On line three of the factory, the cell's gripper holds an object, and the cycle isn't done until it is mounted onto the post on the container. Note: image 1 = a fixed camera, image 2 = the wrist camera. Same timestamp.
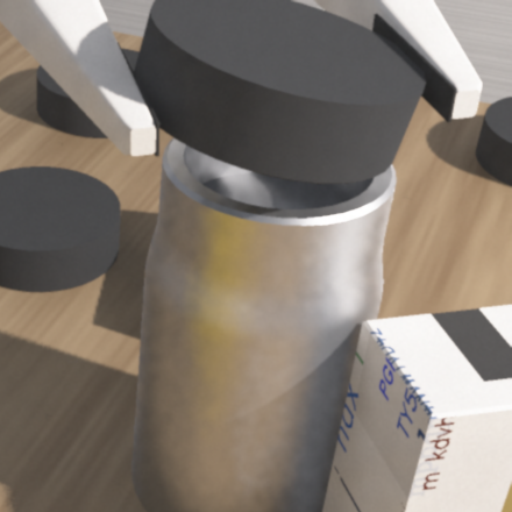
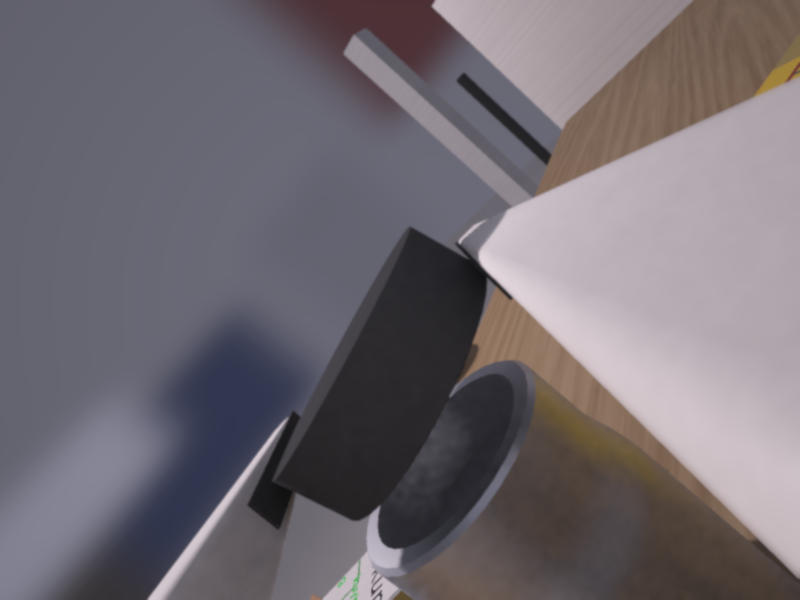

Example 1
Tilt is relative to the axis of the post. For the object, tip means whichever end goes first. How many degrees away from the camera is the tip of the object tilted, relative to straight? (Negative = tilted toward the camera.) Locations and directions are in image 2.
-3.8°
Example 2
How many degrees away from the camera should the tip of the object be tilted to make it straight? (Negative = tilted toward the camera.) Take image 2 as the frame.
3.8°
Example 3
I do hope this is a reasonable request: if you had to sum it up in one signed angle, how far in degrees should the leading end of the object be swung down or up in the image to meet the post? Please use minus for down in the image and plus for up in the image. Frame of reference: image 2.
-10.7°
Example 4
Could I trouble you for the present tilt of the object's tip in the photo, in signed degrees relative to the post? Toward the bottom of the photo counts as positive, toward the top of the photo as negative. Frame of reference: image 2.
-10.7°
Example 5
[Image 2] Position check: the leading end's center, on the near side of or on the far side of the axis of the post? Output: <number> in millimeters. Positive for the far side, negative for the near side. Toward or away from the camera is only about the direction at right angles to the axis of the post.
1
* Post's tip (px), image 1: (278, 160)
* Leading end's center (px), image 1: (261, 116)
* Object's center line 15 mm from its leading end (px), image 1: (285, 45)
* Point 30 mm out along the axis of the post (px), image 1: (297, 22)
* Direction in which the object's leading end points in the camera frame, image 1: [-0.19, 0.82, 0.55]
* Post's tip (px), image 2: (442, 453)
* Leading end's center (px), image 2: (414, 386)
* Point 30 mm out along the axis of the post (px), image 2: (321, 358)
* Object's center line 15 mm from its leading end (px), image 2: (346, 350)
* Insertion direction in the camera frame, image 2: [0.76, 0.63, 0.14]
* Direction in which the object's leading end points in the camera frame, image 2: [0.87, 0.48, 0.10]
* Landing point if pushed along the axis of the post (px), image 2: (461, 424)
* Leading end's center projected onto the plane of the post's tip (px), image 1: (254, 170)
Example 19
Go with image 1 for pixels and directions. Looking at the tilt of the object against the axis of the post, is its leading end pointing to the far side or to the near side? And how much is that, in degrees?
Near side, 4.0 degrees
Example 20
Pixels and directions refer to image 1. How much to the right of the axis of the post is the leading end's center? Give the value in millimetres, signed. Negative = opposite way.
-4
